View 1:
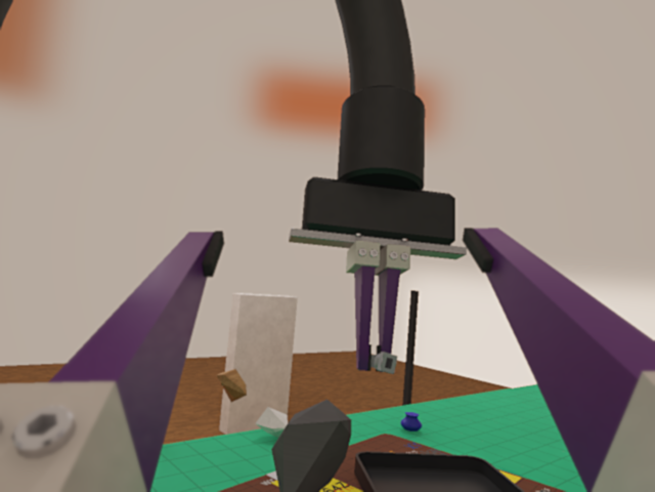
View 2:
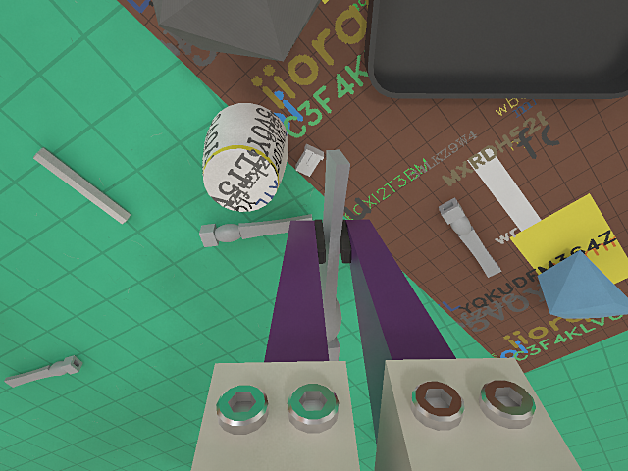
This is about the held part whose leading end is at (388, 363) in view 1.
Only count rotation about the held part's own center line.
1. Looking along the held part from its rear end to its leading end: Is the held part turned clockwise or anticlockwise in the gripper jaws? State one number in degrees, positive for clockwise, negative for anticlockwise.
-10.5
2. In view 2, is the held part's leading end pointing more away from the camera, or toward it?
Away
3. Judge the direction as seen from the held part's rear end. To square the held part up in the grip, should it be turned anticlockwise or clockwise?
Clockwise
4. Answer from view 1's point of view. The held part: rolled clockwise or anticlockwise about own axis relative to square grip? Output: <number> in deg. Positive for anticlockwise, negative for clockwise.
-10.5
